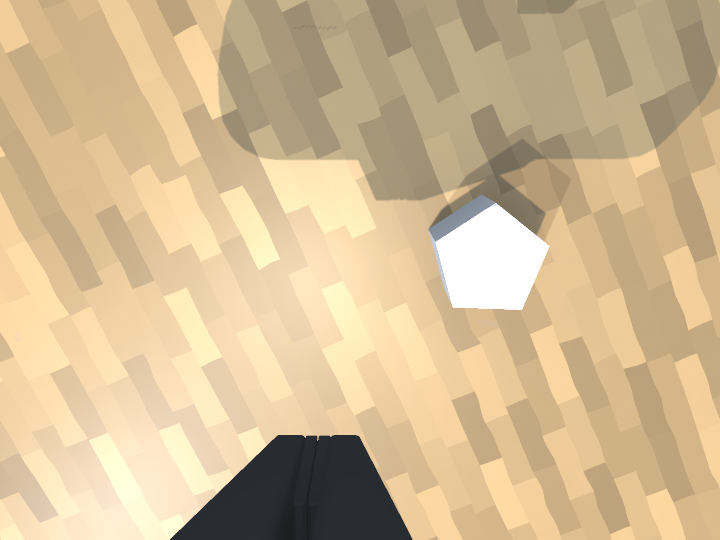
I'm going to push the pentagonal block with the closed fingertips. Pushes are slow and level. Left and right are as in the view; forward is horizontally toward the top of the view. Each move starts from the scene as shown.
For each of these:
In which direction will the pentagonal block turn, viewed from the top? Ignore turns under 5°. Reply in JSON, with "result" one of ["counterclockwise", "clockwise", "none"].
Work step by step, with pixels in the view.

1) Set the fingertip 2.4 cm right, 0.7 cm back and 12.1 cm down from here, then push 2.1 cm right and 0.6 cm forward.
Center of mass: (483, 254)
Path: (407, 314) to (464, 299)
Looking along the push, its line passes 1.3 cm right of the center of mass.
Pushing on the right turns it counterclockwise.
Answer: {"result": "counterclockwise"}

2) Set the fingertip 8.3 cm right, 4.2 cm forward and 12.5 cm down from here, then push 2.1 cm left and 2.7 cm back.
Center of mass: (483, 254)
Path: (570, 183) to (509, 256)
Looking along the push, its line passes 0.8 cm left of the center of mass.
Pushing on the left turns it clockwise.
Answer: {"result": "clockwise"}

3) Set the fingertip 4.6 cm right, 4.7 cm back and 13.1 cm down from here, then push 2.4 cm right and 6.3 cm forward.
Center of mass: (483, 254)
Path: (459, 402) to (527, 250)
Looking along the push, its line passes 1.6 cm right of the center of mass.
Pushing on the right turns it counterclockwise.
Answer: {"result": "counterclockwise"}
